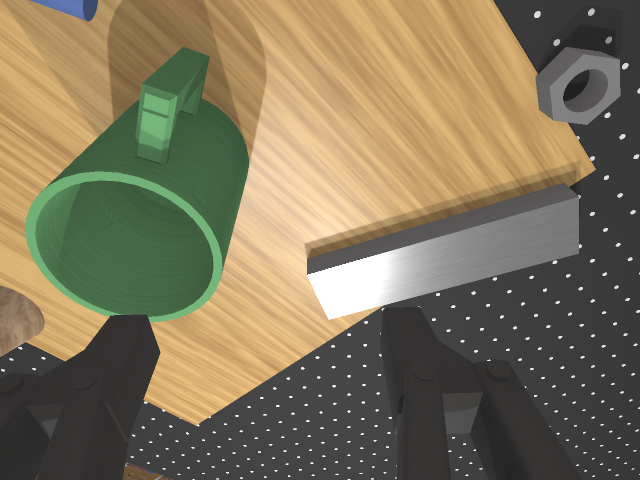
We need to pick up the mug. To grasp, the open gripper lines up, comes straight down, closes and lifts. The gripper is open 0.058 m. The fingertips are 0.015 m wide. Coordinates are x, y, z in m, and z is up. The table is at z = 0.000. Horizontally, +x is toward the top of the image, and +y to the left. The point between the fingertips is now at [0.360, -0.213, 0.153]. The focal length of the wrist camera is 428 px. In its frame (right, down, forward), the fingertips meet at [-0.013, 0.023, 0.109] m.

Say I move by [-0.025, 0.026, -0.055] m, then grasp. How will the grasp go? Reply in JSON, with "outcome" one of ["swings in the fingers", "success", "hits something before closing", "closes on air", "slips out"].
{"outcome": "closes on air"}

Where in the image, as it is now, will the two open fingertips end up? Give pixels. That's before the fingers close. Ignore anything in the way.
[143, 272] and [290, 268]

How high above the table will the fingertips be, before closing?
0.098 m

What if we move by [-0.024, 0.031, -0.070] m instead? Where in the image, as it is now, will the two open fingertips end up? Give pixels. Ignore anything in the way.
[143, 249] and [281, 245]

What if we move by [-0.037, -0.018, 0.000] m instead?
[241, 417] and [430, 412]

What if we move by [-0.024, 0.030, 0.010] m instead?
[51, 425] and [266, 419]

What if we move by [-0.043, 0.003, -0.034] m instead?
[198, 343] and [351, 339]
